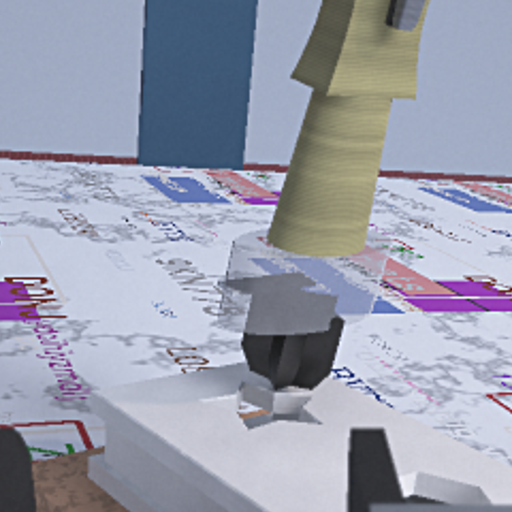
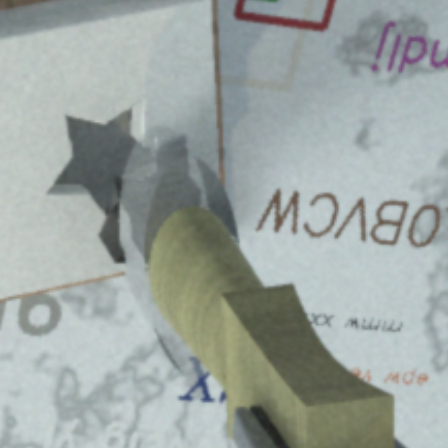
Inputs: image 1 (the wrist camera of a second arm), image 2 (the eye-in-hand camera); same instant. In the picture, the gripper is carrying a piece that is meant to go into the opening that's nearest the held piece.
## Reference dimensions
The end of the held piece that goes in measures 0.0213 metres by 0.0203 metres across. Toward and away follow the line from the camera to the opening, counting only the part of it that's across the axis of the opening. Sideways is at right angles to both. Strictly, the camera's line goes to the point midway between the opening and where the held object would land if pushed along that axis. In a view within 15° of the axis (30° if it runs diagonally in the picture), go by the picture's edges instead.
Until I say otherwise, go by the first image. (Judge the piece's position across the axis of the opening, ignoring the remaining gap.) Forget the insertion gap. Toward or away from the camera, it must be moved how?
Toward the camera

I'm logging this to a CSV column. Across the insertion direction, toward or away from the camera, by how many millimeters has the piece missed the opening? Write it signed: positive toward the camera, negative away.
-10

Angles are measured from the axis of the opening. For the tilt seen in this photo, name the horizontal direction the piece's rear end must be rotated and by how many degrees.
Left, 7°

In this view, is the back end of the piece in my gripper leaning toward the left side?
No

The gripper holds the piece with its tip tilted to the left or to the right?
The tip is tilted to the left.

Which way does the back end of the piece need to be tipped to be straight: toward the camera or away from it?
The back end needs to be tipped away from the camera.

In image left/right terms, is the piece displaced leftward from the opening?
No

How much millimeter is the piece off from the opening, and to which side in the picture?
3 mm to the right

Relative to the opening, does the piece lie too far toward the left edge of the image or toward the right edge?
It lies too far toward the right edge.
